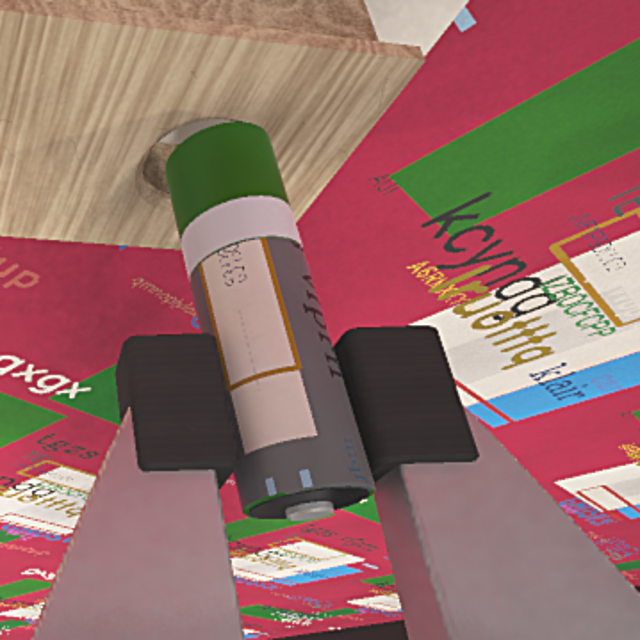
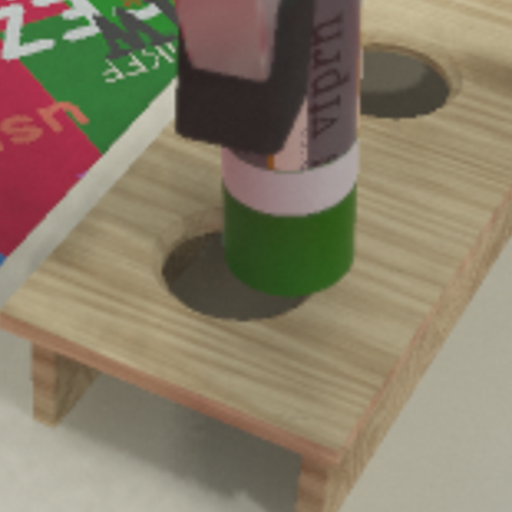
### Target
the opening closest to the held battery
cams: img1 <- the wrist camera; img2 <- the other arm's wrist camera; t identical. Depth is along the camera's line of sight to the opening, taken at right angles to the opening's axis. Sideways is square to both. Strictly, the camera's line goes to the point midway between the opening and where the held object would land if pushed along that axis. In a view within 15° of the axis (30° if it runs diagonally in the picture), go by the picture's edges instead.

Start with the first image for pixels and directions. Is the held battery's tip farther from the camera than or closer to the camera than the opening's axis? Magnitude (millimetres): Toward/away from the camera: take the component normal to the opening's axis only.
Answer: closer, 5.4 mm
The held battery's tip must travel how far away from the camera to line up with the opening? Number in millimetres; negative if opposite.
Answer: 5.4
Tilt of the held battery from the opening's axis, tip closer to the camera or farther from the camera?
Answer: closer
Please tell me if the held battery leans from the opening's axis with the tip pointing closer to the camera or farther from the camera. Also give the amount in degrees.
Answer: closer, 5°
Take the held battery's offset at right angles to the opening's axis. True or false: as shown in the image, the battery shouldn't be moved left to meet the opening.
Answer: False
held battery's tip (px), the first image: (216, 157)
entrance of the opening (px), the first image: (201, 169)
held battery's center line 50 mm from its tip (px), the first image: (307, 504)
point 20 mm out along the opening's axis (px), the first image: (223, 280)
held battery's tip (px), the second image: (289, 253)
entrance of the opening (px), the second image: (236, 261)
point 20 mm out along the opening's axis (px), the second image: (248, 120)
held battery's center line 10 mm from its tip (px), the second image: (289, 186)
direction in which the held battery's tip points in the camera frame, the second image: [0.07, 0.73, 0.68]
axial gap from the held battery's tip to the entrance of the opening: 3.3 mm
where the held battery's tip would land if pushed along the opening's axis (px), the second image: (286, 275)
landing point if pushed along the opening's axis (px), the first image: (212, 139)
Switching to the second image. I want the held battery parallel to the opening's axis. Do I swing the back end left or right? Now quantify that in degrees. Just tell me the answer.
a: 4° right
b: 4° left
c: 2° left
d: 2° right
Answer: a
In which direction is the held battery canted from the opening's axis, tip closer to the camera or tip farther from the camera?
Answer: farther
